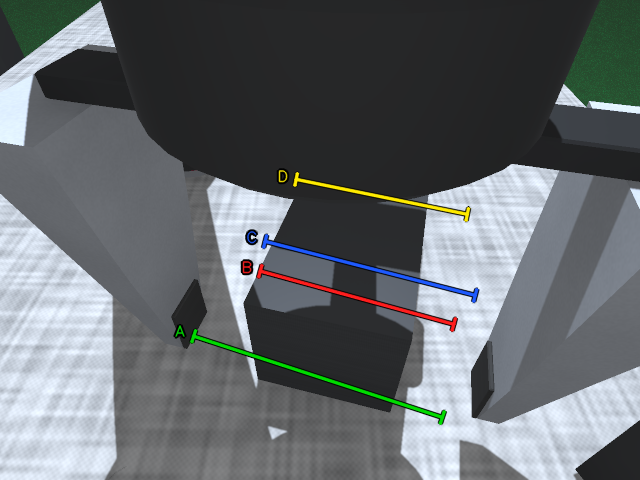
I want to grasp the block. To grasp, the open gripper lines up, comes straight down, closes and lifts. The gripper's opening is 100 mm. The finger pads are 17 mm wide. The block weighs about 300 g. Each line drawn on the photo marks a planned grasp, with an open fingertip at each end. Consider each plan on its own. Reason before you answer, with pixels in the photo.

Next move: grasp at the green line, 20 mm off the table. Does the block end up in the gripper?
Open fingertips: (193, 336) and (442, 417)
Way in: clear.
The fingers overlap it by 33 mm from their tips.
Width at the pads: 56 mm
Once gripped, the pads press on it head-on.
Weight: about 300 g
Center of mass: (352, 258), 54 mm horizontally from the middle of where it's gripped
The pads can hold that.
Answer: Yes

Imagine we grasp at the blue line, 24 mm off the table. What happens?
Open fingertips: (265, 241) and (475, 295)
Way in: clear.
The fingers overlap it by 29 mm from their tips.
Width at the pads: 57 mm
Once gripped, the pads press on it head-on.
Weight: about 300 g
Center of mass: (352, 258), 1 mm horizontally from the middle of where it's gripped
The pads can hold that.
Answer: It's held firmly, and lifts cleanly.
